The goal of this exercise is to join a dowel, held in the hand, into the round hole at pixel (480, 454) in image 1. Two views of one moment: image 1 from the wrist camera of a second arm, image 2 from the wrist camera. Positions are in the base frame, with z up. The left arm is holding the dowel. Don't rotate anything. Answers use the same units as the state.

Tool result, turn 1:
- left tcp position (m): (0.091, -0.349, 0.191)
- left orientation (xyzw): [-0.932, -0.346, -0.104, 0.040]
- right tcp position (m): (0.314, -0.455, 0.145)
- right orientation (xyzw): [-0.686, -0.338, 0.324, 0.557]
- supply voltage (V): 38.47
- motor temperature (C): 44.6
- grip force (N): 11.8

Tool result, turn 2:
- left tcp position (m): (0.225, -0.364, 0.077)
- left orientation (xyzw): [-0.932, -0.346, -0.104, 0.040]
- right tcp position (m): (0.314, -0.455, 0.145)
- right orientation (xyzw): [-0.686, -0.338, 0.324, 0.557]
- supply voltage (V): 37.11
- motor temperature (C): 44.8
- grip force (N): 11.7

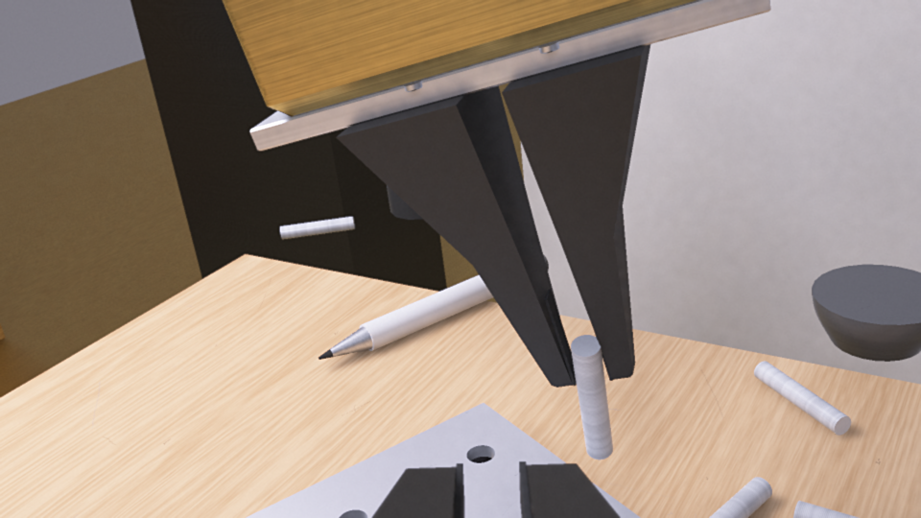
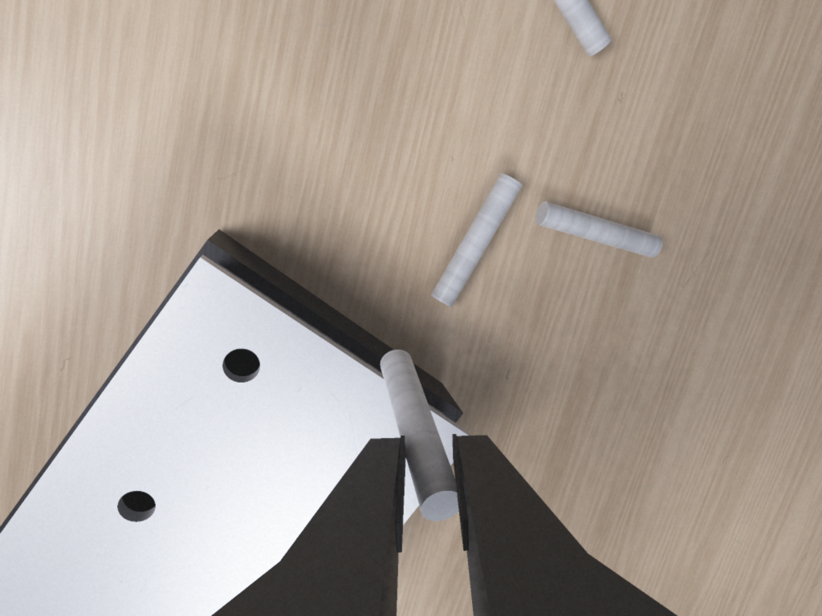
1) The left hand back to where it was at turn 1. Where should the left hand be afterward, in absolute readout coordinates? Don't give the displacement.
(0.091, -0.349, 0.191)
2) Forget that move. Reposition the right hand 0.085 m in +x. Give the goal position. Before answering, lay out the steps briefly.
Now at (0.314, -0.455, 0.145)
Move by (0.085, 0.000, 0.000)
x: 0.314 + 0.085 = 0.399
y: -0.455 + 0.000 = -0.455
z: 0.145 + 0.000 = 0.145
Answer: (0.399, -0.455, 0.145)
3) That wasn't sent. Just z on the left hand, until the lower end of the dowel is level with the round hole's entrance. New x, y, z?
(0.225, -0.364, 0.070)
